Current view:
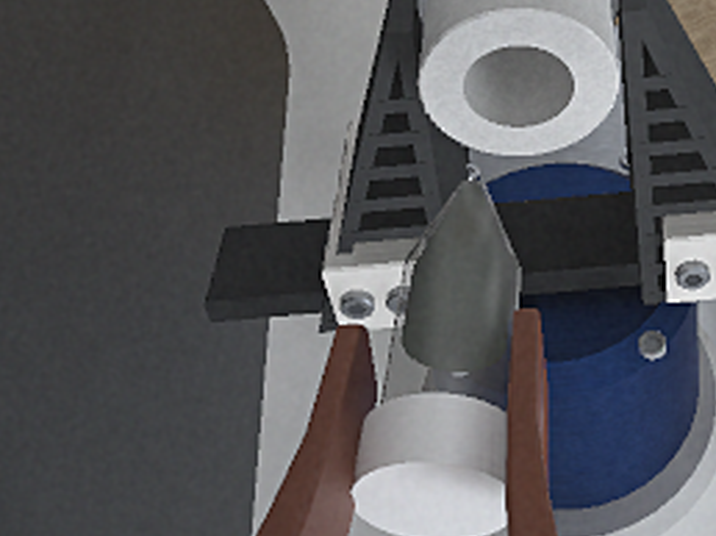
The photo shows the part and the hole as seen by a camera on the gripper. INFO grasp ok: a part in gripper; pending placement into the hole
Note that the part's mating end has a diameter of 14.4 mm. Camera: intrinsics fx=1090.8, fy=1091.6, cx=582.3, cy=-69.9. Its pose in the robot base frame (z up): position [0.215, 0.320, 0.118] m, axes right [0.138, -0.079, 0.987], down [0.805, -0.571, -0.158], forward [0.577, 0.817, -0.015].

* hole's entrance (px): (519, 87)
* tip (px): (472, 187)
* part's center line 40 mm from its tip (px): (435, 495)
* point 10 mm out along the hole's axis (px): (519, 137)
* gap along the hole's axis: 18 mm
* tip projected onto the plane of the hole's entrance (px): (476, 92)
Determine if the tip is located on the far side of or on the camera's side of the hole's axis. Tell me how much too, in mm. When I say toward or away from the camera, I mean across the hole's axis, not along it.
far side, 1 mm
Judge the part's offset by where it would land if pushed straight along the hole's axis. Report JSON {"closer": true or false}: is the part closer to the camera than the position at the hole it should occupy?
{"closer": false}
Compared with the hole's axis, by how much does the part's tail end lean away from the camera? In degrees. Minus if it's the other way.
2.5
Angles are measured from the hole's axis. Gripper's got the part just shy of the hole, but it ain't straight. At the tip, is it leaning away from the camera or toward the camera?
Toward
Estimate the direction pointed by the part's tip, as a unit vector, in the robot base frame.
[-0.03, 0.99, 0.10]
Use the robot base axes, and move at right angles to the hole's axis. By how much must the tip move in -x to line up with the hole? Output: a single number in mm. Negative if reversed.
0
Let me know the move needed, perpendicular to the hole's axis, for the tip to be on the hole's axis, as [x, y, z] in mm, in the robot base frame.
[0.3, -0.2, 6.2]
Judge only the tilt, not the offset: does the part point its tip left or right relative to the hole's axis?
right
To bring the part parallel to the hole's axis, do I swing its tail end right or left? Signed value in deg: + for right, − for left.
3.6
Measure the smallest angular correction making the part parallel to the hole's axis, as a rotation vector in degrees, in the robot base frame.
[-4, 0, -2]
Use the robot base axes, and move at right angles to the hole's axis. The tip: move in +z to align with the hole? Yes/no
yes
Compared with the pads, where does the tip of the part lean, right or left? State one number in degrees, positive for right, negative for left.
3.9
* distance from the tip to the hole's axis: 6 mm
